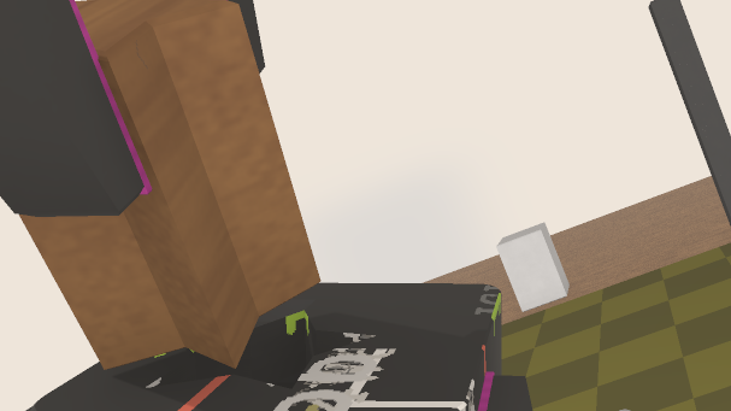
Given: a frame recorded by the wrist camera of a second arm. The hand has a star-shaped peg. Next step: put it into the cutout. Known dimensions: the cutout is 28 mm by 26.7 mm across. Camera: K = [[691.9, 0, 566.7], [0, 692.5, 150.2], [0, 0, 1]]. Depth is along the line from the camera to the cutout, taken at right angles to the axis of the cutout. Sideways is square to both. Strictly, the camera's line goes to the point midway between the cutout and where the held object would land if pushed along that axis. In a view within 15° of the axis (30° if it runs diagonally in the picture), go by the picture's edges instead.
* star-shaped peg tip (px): [215, 307]
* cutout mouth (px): [262, 348]
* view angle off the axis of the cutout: 69°
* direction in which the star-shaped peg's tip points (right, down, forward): [0.05, 0.86, 0.51]
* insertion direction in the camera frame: [0.00, 0.99, 0.12]
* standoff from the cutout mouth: 5.1 mm
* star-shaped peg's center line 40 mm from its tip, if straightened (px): [198, 6]
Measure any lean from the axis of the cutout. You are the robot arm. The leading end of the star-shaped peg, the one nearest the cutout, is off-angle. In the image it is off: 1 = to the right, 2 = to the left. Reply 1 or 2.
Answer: 1
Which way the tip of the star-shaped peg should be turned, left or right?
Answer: It should be turned to the left.
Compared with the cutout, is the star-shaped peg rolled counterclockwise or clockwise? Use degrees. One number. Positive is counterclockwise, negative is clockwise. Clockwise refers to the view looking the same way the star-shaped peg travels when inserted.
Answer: -2
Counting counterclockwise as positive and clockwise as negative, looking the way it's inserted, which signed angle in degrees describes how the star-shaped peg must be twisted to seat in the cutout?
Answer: 2°
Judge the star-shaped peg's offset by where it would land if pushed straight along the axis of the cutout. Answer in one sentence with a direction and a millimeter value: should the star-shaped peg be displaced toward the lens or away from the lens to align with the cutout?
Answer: It should be displaced 4.1 mm toward the lens.
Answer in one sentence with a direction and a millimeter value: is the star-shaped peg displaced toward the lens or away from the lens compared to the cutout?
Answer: It is displaced 4.1 mm away from the lens.
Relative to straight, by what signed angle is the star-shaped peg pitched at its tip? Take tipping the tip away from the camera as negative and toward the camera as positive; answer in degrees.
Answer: -20°
